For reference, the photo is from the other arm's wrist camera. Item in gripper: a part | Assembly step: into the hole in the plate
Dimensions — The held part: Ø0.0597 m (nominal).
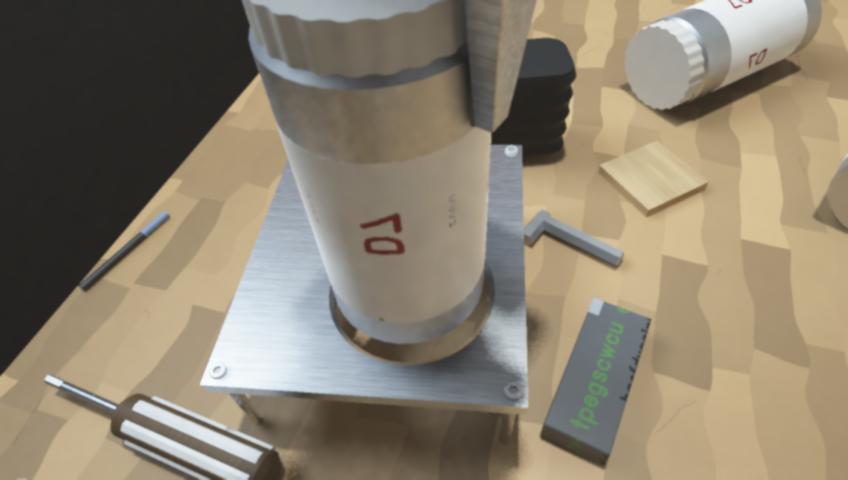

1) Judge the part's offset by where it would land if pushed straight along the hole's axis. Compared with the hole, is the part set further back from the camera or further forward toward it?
Further forward

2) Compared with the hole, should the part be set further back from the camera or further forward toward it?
Further back
